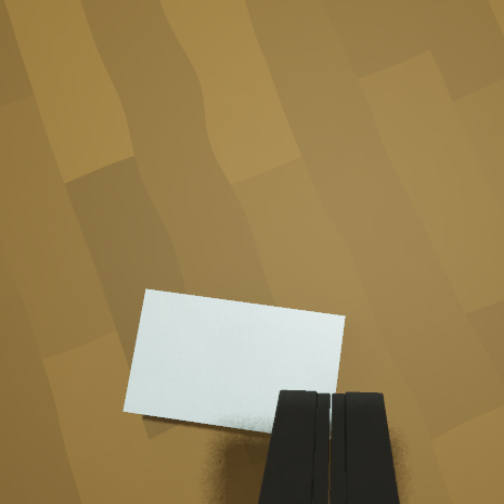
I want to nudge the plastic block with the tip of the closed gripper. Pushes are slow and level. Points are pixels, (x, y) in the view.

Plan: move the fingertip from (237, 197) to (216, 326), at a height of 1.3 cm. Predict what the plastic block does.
It slides, and turns counterclockwise by about 5° (seen from above).
